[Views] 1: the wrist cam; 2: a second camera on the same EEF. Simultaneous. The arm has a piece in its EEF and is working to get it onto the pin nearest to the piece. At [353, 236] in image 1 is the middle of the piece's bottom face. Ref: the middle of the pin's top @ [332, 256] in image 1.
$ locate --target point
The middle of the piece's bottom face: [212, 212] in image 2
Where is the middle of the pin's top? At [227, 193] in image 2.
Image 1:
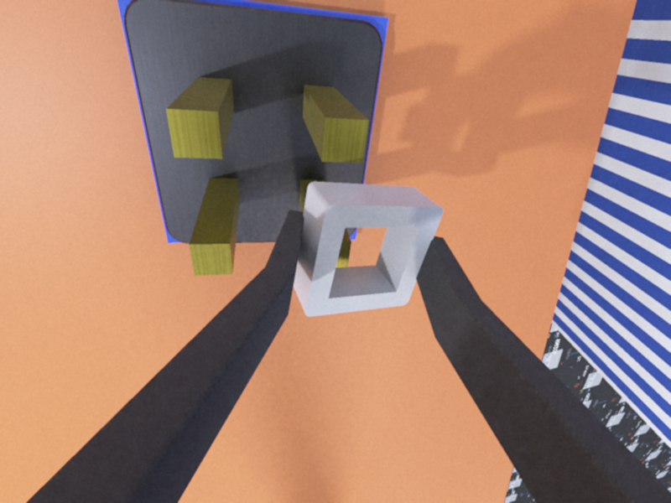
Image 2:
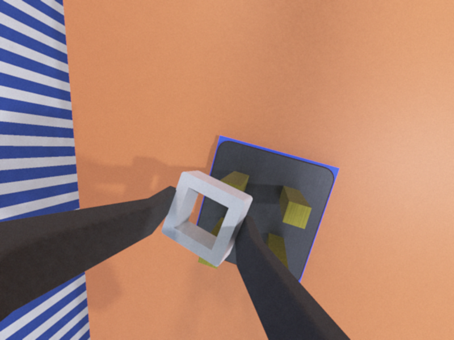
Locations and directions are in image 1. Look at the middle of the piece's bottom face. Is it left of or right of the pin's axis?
Right
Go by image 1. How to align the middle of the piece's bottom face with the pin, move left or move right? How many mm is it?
8.2 mm left
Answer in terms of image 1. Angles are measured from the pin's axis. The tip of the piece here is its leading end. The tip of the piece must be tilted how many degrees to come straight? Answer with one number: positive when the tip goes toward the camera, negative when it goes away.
-4°
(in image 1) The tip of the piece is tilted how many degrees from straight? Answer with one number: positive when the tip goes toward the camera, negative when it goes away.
+4°
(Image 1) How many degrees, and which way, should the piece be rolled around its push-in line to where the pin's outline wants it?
6° counterclockwise.
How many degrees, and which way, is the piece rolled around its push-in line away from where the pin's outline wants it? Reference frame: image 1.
6° clockwise.
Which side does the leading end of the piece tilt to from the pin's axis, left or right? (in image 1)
Left
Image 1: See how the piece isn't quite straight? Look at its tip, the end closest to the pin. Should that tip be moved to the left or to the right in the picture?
Right
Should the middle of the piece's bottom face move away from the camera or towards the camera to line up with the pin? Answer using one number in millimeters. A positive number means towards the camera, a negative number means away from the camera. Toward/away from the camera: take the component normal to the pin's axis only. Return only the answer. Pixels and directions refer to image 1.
-8.3
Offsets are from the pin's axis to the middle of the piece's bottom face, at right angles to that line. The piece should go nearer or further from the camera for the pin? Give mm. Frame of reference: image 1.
Further, 8.3 mm.
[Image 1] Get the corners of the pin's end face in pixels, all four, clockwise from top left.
[316, 242], [351, 241], [347, 270], [313, 271]
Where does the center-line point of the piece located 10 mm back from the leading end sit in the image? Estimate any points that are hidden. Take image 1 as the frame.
[367, 255]
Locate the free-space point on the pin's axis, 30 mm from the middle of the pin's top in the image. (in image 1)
[352, 323]
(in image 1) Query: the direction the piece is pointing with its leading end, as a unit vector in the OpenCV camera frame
[-0.36, -0.54, 0.76]
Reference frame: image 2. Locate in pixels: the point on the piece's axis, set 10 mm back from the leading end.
[203, 216]
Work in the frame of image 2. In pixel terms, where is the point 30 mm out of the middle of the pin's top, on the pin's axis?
[214, 207]
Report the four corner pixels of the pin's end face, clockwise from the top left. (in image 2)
[220, 180], [240, 186], [234, 206], [214, 200]
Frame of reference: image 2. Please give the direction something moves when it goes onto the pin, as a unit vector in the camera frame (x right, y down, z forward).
[0.18, -0.09, 0.98]
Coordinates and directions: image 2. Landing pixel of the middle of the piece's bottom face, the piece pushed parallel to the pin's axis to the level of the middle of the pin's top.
[214, 209]
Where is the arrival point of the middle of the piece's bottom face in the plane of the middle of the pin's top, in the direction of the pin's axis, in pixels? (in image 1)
[349, 228]
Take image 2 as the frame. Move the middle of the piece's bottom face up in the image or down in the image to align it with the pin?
Up
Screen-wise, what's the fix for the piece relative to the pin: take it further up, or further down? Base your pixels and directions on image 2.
Take it further up on the screen.
